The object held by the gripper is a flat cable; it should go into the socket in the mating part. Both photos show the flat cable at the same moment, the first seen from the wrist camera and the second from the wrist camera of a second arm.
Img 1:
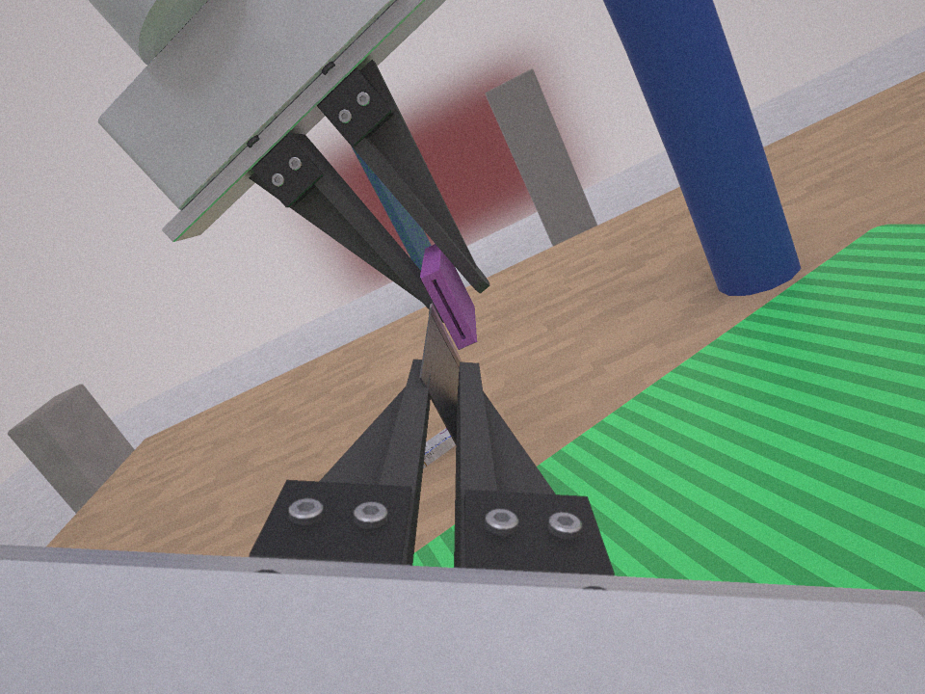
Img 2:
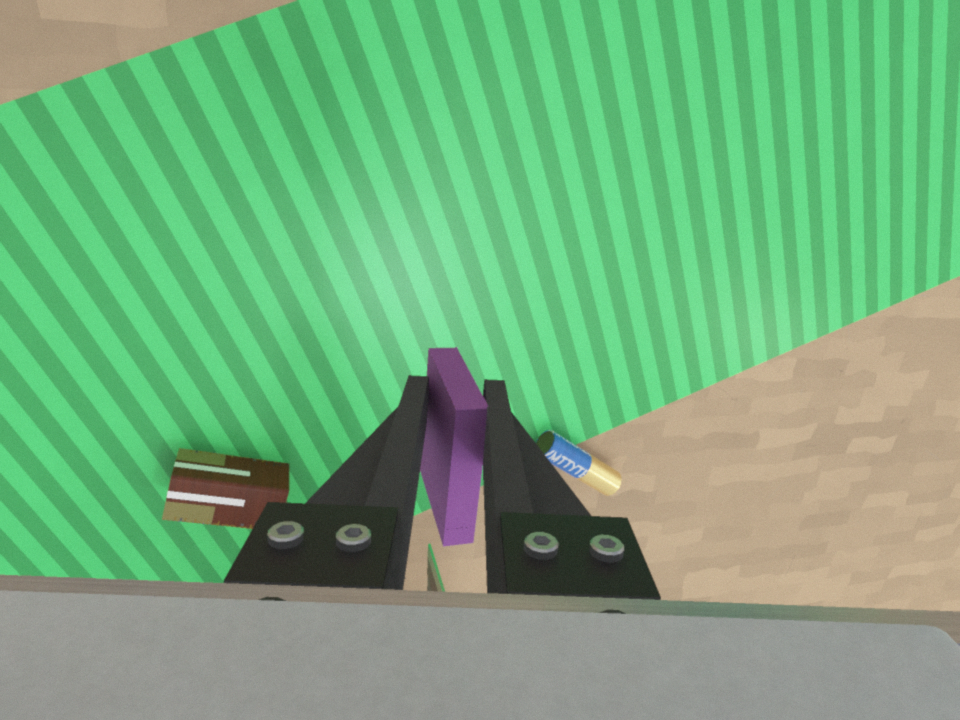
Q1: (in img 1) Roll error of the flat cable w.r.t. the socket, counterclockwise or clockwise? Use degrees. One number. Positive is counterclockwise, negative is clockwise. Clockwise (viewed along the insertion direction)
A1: 0

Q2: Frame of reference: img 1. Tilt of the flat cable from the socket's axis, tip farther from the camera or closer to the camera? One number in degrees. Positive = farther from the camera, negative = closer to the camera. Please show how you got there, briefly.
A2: If it were straight, the flat cable would be seen about 23° from end-on
It's seen about 19° from end-on
Its rear end leans 23 - 19 = 4° closer to the camera, so its tip points farther from the camera
So: 4

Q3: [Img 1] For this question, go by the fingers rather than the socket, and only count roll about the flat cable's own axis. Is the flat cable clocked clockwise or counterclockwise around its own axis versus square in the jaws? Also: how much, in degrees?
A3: 29 degrees counterclockwise
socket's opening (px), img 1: (449, 310)
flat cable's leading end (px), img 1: (447, 336)
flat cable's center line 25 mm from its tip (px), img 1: (446, 368)
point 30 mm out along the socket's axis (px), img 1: (447, 349)
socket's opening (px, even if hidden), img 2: (444, 505)
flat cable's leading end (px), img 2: (437, 571)
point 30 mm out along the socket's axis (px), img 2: (435, 599)
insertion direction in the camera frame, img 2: [0.10, -0.90, -0.42]
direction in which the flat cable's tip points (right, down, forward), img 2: [0.06, -0.92, -0.38]
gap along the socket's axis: 20.7 mm
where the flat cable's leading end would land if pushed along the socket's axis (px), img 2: (443, 505)
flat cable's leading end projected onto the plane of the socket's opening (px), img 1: (448, 310)
